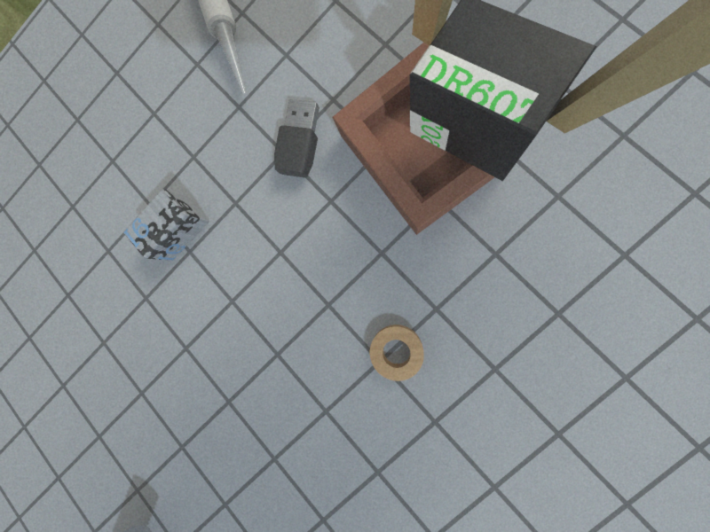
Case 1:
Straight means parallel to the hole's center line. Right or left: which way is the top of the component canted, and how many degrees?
Left, 2 degrees

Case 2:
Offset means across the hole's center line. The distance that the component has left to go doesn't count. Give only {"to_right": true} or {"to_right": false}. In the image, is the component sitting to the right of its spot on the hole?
{"to_right": true}

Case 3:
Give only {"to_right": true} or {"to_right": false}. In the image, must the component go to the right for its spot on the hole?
{"to_right": false}

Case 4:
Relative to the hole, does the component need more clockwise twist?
Yes.

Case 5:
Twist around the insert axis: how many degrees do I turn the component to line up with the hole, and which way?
20°, clockwise

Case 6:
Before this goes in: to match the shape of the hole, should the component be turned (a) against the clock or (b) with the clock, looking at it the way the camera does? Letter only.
b

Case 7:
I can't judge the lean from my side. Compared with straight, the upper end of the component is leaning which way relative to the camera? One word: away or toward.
away
